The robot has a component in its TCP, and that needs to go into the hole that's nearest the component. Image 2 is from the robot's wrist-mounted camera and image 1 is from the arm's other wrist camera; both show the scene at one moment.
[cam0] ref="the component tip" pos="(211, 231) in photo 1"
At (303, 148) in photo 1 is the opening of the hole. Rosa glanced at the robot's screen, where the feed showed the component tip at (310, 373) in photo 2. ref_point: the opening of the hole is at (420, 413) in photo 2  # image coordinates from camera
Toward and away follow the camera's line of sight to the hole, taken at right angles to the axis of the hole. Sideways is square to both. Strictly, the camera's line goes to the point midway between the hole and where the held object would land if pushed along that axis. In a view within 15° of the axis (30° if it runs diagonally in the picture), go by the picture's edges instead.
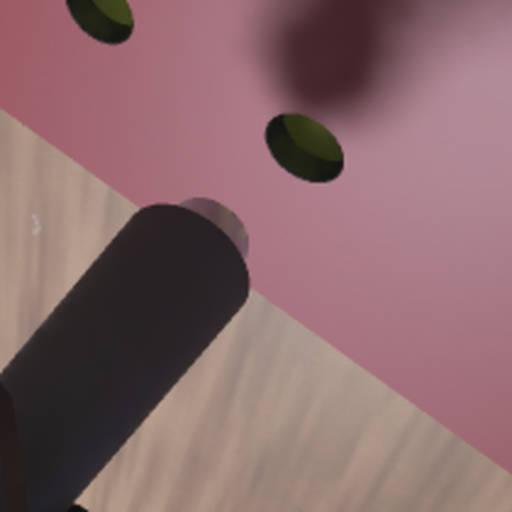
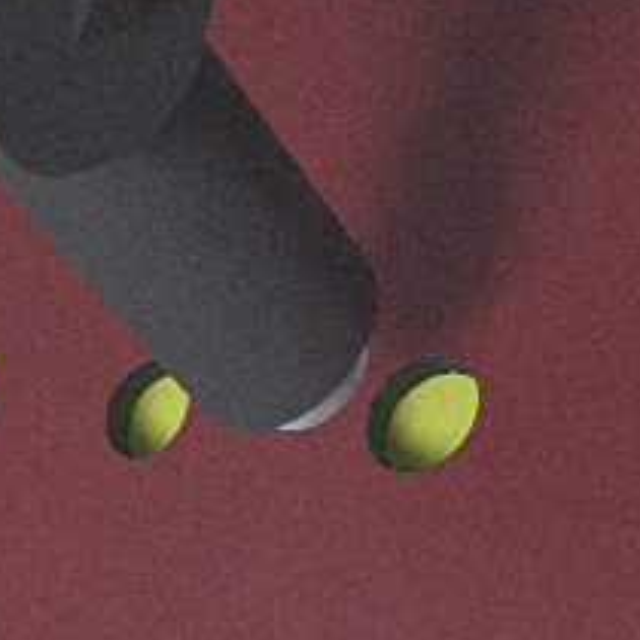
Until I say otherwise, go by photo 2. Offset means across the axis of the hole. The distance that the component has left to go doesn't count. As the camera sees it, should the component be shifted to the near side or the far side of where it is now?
the near side

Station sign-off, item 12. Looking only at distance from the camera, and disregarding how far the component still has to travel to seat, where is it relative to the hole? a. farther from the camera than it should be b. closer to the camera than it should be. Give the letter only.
a

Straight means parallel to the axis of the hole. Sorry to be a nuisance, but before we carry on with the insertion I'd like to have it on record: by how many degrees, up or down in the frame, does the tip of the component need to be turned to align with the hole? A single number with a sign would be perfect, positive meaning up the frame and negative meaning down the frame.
+6°

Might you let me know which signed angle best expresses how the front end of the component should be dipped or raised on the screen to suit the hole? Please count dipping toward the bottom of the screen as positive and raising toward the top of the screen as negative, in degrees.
-6°

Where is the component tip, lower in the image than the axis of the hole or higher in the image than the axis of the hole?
Lower
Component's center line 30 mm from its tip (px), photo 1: (73, 394)
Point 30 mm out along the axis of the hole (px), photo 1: (171, 310)
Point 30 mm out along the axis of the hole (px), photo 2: (265, 269)
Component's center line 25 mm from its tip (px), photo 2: (161, 189)
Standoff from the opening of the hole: 16 mm
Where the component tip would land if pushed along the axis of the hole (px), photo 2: (388, 440)
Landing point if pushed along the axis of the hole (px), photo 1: (280, 149)
